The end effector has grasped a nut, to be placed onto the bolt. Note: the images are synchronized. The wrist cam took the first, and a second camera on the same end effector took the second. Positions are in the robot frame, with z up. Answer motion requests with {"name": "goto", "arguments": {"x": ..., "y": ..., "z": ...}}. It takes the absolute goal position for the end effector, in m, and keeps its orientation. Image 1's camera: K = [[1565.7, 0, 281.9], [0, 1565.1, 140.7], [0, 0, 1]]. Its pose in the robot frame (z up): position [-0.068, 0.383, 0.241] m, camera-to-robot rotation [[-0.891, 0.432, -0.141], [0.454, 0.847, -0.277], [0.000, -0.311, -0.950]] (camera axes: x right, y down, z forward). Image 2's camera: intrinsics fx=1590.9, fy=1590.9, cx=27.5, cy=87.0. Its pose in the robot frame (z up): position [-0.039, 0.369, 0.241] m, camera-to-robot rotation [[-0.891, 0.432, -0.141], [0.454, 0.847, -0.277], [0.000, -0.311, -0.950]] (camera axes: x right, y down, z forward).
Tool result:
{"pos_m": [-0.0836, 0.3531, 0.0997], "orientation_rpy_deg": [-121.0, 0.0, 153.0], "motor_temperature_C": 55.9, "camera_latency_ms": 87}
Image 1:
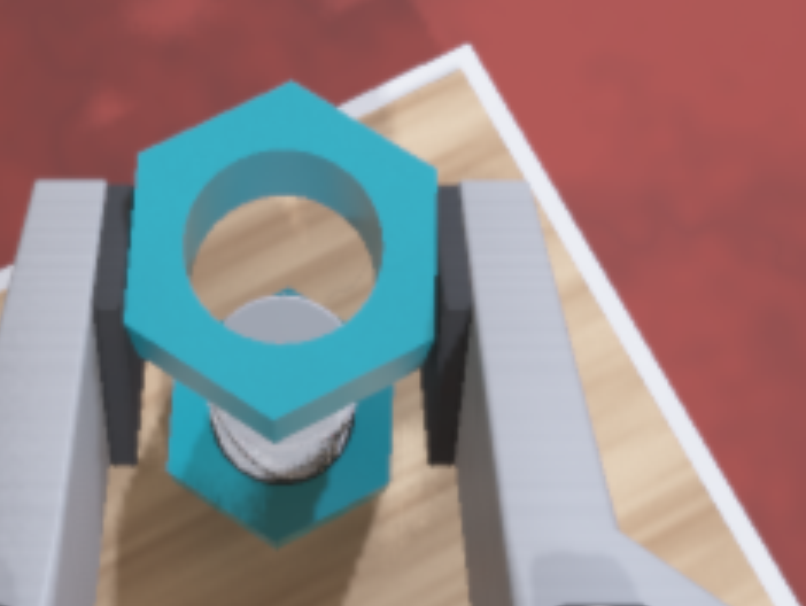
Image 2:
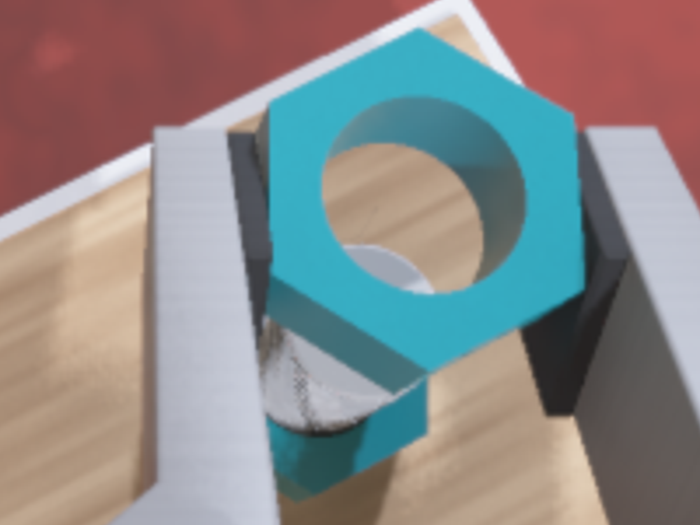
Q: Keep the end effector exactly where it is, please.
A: {"name": "goto", "arguments": {"x": -0.0836, "y": 0.3531, "z": 0.0997}}

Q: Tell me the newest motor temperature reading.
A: 55.9 C
